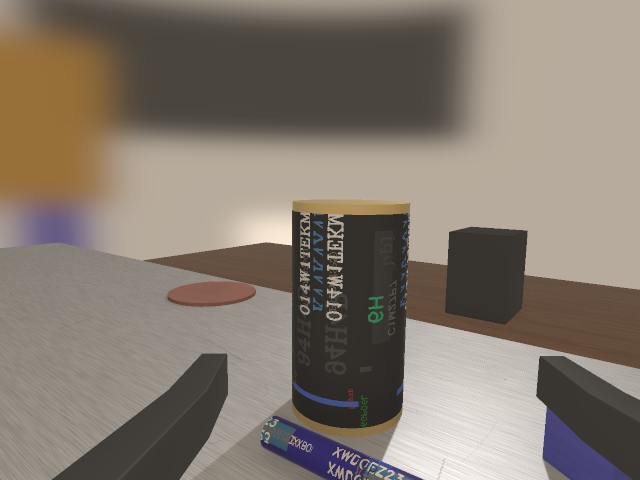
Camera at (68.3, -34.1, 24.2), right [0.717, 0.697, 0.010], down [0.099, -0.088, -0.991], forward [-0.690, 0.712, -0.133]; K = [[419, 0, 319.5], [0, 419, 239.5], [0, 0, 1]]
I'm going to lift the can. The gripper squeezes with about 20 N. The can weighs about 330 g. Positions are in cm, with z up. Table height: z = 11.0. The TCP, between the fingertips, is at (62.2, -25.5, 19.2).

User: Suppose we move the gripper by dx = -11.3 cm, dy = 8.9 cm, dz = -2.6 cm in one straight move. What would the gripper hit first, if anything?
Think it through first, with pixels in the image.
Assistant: Path of the gripper's tip: (383, 375) to (315, 309)
Height above the table: 8.2 cm to 5.6 cm
After 11.5 cm, a finger hits the can at (398, 307).
Answer: The can

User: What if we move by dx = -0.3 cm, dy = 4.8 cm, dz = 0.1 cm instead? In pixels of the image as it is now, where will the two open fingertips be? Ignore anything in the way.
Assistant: (340, 325) and (572, 327)

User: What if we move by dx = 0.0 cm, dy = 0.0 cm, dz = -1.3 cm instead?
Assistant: (228, 421) and (533, 423)

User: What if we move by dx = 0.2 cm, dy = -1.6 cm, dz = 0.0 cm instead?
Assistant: (173, 399) and (524, 401)
